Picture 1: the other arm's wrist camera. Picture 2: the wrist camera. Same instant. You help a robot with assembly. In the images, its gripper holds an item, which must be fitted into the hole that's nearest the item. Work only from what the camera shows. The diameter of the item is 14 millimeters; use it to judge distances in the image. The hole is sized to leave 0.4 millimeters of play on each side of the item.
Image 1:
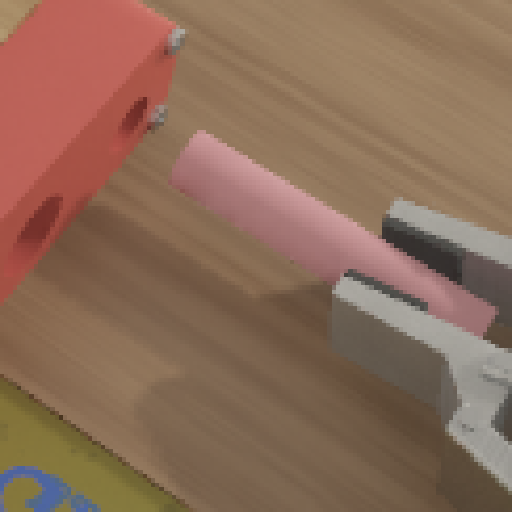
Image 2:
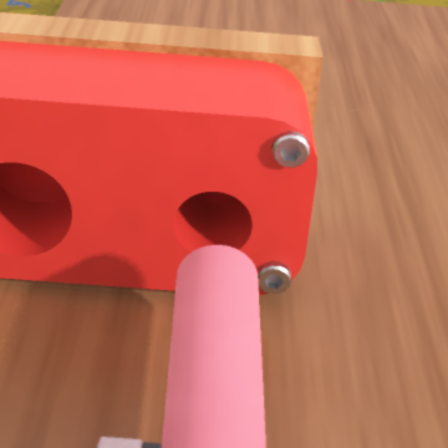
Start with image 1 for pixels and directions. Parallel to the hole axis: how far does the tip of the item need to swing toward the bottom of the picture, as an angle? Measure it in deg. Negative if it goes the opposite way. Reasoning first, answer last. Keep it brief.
Tip at (186, 157)
50 mm back along its center line: (382, 278)
If it were straight, that would be at (382, 278)
The difference has a component of 0.9 px toward the top of the picture
At about 4.7 px/mm, that's 0.9 / 4.7 = 0.2 mm
Its back end leans asin(0.2 / 50) = 0° that way
Final answer: 0
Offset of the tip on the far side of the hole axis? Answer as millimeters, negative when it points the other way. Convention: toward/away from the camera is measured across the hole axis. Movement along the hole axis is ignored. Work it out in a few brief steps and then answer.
Image 1: tip at (186, 157), hole at (129, 124)
Image 2: tip at (217, 278), hole at (212, 225)
Let g be the gap along the axis, d the offset away from image 1's camera, and s the offset downward in image 1
s ≈ -0.3 mm
In image 1 it looks 14.5 mm out along the axis: 0.97 g + 0.24 d = 14.5
In image 2 it looks 9.1 mm out along the axis: 0.56 g + 0.71 d + 0.43 s = 9.1
Solving: g = 14.6 mm, d = 1.5 mm
Final answer: +1.5
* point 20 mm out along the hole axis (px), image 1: (204, 170)
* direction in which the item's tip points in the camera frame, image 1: [-0.82, -0.52, 0.26]
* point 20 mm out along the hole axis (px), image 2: (210, 292)
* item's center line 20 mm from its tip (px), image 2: (215, 359)
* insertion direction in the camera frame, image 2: [0.02, -0.44, 0.90]
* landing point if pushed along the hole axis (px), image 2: (218, 231)
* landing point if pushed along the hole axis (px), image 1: (131, 124)
